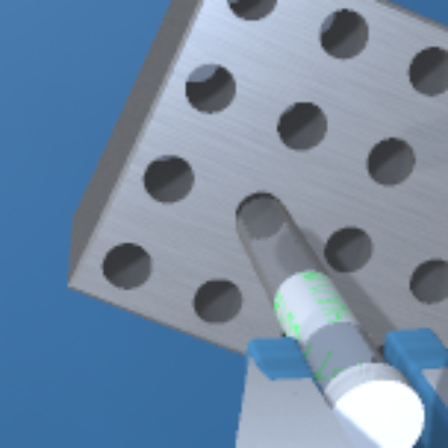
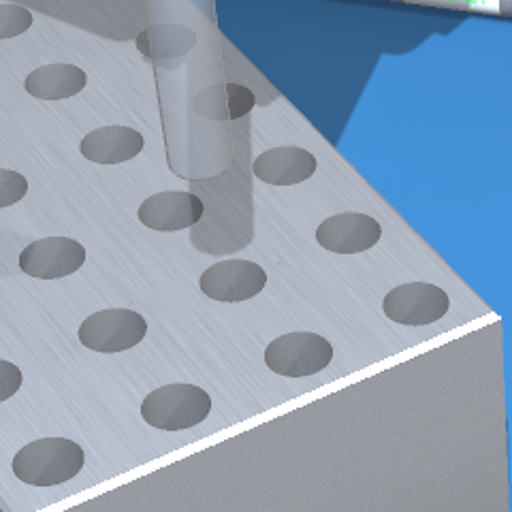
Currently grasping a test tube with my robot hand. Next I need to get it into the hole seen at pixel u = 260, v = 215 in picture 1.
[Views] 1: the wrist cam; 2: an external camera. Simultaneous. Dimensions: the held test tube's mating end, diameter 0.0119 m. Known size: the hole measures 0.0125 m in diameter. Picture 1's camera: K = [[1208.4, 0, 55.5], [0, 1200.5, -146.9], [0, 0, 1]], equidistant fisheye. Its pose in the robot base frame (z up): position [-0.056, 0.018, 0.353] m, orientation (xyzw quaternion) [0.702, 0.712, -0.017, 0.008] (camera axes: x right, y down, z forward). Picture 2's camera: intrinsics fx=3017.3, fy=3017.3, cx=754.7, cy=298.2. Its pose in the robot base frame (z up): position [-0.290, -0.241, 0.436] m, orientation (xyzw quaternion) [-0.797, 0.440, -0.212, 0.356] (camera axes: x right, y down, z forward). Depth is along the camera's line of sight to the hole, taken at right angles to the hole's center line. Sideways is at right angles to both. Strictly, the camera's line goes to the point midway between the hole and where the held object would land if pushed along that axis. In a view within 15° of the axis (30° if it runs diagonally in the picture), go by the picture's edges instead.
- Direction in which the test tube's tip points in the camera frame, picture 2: [0.00, 0.77, 0.63]
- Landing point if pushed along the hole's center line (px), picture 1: x=243, y=180
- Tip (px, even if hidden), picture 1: x=262, y=222
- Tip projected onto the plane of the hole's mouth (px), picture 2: x=220, y=317
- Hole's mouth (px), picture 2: x=232, y=280
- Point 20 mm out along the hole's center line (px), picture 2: x=223, y=198

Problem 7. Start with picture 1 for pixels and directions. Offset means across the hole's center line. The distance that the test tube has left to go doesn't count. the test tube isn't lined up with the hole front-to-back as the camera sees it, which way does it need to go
back, away from the camera

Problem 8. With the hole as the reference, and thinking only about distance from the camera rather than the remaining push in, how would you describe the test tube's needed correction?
Further from the camera

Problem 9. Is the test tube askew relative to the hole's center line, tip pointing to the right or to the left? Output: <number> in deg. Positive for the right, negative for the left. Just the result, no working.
-2

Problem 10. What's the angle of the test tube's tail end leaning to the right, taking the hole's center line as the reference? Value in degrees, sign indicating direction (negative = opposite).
2
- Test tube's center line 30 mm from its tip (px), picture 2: x=181, y=22
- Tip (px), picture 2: x=201, y=162

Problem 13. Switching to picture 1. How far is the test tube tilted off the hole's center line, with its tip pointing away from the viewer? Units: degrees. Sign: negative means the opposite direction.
-2

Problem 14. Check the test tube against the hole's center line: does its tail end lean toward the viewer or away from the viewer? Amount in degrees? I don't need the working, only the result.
Away, 2°
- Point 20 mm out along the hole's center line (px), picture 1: x=271, y=239
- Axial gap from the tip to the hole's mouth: 36.4 mm
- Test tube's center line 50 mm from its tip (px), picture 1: x=308, y=304

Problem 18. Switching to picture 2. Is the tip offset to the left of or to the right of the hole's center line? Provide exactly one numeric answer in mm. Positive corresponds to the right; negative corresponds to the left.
-3.0

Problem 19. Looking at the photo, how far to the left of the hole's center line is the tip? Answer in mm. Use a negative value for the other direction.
3.0
